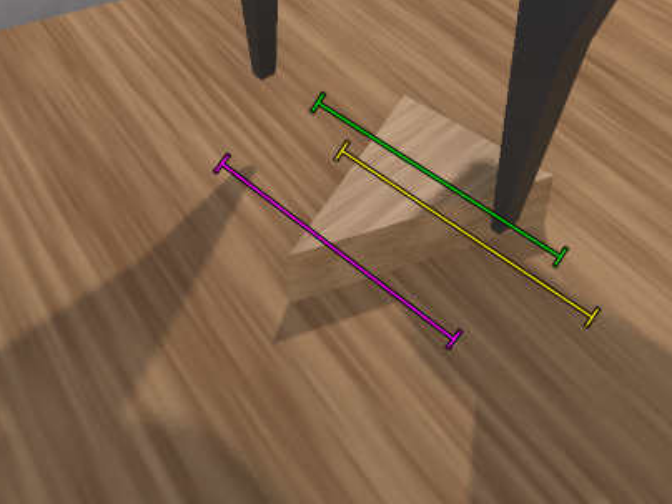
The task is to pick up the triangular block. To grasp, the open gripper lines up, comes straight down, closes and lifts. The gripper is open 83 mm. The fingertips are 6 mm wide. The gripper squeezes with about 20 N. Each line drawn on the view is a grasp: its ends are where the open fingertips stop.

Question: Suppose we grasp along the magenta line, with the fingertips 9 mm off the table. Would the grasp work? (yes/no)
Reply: yes
